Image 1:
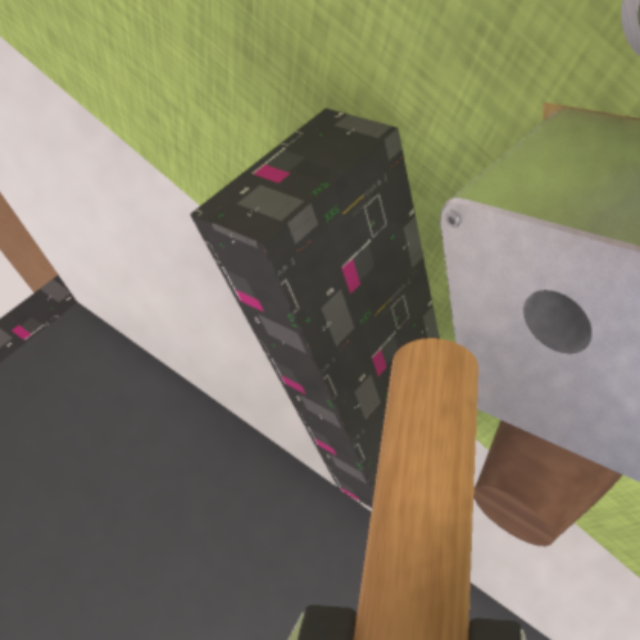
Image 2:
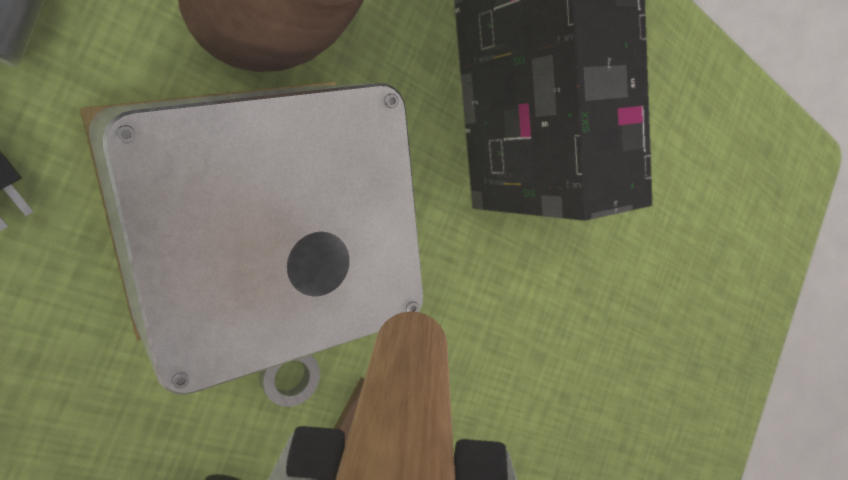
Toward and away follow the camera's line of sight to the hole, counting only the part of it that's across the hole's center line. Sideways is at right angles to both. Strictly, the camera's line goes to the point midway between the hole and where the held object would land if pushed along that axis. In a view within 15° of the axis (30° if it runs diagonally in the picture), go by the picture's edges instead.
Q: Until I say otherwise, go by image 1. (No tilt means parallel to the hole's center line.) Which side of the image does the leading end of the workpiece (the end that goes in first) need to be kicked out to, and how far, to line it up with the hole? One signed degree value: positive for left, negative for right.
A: -30°
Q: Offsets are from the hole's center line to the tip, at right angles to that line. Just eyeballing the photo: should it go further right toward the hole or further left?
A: It should go further right.
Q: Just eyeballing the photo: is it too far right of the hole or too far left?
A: It's too far left.
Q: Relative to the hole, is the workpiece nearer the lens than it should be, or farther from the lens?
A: Nearer
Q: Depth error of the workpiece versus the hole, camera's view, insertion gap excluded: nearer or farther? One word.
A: nearer
